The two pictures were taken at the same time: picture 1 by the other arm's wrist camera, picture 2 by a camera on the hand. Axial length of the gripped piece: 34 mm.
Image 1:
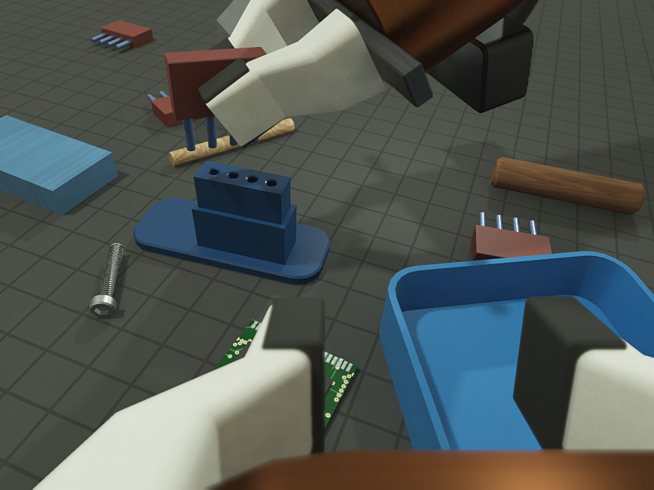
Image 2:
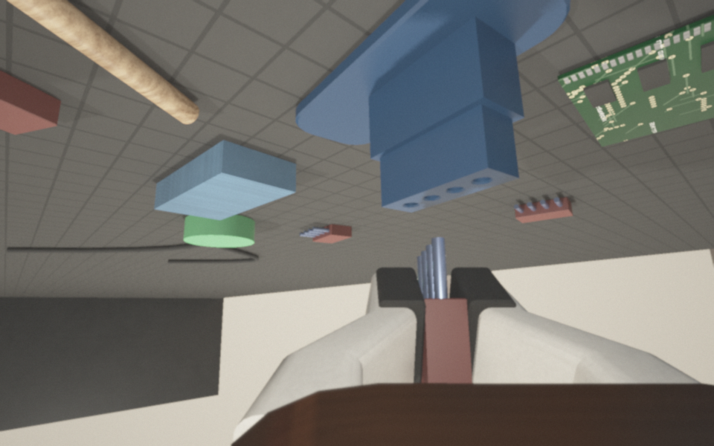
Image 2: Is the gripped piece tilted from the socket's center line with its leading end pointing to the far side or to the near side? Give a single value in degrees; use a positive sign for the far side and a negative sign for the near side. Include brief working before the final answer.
If it were straight, the gripped piece would be seen about 81° from end-on
It's seen about 79° from end-on
Its tail end leans 81 - 79 = 2° to the near side, so its leading end points to the far side
Answer: 2

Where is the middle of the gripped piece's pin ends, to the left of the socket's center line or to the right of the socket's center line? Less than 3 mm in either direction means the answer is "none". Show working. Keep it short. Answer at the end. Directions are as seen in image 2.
Leading end at (429, 248), socket at (443, 194)
Gap along the axis ≈ 13.4 mm
Pushed straight in, it lands at (426, 200)
Its miss has a component of 17.2 px left
Scale that way ≈ 3.81 px/mm
Offset = 17.2 / 3.81 = 4.5 mm
Answer: Left

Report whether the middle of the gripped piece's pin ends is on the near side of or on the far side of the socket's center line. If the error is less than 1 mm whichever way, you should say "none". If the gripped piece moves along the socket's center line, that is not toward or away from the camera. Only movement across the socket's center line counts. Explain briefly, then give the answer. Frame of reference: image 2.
Image 2: leading end at (429, 248), socket at (443, 194)
Image 1: leading end at (223, 145), socket at (242, 176)
Let g be the gap along the axis, d the offset away from image 2's camera, and s the offset to the right in image 2
s ≈ -4.5 mm
In image 2 it looks 14.2 mm out along the axis: 0.96 g + 0.29 d + 0.01 s = 14.2
In image 1 it looks -6.1 mm across the axis (right is positive): -0.91 d + 0.41 s = -6.1
Solving: g = 13.4 mm, d = 4.7 mm
Answer: Far side

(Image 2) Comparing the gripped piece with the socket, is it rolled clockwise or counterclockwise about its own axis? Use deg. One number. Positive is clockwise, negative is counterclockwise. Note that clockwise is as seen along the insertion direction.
-36
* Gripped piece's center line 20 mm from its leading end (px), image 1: (220, 94)
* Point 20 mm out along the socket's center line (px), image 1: (239, 131)
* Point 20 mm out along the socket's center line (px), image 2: (448, 270)
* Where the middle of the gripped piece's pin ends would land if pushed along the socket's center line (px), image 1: (226, 174)
